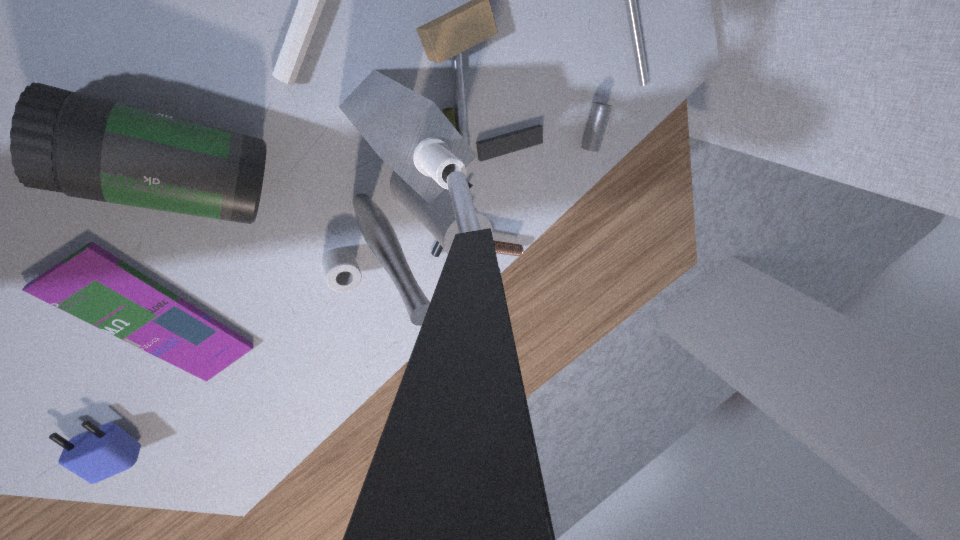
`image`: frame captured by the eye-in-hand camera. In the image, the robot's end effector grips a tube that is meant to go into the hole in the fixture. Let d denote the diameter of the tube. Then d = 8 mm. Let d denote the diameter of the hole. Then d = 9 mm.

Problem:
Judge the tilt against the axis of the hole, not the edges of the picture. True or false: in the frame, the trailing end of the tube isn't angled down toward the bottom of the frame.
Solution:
False
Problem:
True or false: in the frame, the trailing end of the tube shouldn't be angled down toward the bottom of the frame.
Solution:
True
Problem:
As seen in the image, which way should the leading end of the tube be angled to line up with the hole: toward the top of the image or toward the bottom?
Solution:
bottom
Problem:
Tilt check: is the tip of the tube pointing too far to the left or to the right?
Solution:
right
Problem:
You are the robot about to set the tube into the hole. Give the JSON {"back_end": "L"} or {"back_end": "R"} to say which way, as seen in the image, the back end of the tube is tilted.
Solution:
{"back_end": "L"}
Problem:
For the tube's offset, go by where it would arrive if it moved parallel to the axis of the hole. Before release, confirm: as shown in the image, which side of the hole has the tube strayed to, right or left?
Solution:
Left
